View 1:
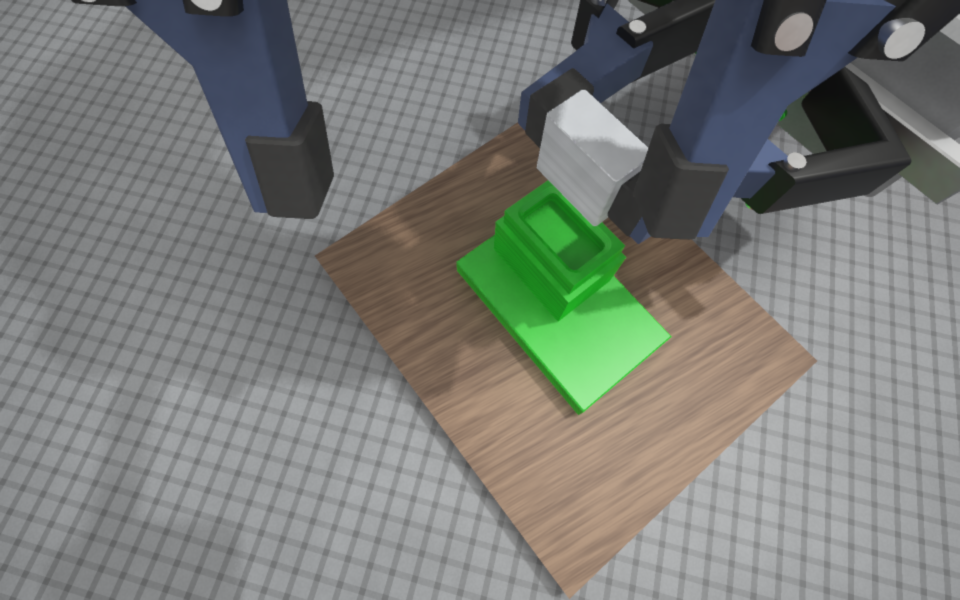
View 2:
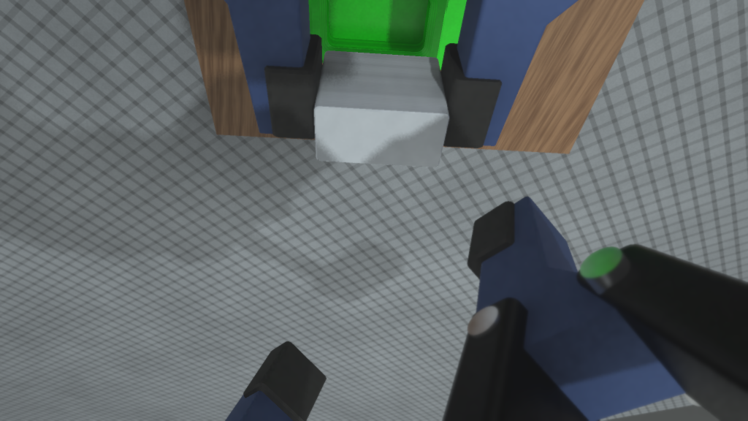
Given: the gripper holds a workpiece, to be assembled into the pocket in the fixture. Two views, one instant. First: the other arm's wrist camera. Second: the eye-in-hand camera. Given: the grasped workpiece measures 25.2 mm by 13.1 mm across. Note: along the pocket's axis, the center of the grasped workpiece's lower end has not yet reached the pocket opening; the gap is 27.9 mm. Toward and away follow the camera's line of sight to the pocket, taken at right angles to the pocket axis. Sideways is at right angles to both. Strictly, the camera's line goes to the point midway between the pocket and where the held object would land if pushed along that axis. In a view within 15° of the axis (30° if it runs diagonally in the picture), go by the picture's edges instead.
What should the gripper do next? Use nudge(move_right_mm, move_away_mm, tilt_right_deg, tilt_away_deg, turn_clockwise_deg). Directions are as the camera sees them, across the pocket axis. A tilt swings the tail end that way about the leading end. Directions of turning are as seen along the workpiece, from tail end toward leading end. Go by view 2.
nudge(-0.7, -0.7, 0, 0, 0)
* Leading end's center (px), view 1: x=581, y=184
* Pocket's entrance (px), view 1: x=564, y=227
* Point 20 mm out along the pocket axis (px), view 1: x=575, y=196
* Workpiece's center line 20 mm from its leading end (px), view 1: x=597, y=139
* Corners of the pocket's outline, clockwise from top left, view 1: x=520, y=212, x=554, y=188, x=609, y=244, x=574, y=270
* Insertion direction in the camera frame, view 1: [-0.01, 0.34, 0.94]
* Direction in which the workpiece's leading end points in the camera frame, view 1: [-0.01, 0.34, 0.94]
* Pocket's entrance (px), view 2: x=377, y=25
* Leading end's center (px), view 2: x=380, y=80
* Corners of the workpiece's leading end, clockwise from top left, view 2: x=324, y=49, x=439, y=57, x=430, y=107, x=325, y=101
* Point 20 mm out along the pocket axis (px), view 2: x=377, y=60
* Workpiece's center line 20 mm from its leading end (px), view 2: x=379, y=132
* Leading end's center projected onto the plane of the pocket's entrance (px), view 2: x=379, y=27
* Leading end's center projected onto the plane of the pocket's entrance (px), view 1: x=564, y=230
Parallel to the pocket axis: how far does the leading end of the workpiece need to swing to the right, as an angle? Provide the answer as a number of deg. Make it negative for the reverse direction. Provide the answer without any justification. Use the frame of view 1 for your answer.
0
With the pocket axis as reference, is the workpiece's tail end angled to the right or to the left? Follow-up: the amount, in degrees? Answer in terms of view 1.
0°
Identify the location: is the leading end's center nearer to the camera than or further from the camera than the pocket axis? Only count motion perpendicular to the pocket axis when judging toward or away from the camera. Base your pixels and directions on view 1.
Nearer
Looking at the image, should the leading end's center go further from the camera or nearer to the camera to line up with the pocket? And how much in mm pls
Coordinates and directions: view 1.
Further, 1 mm
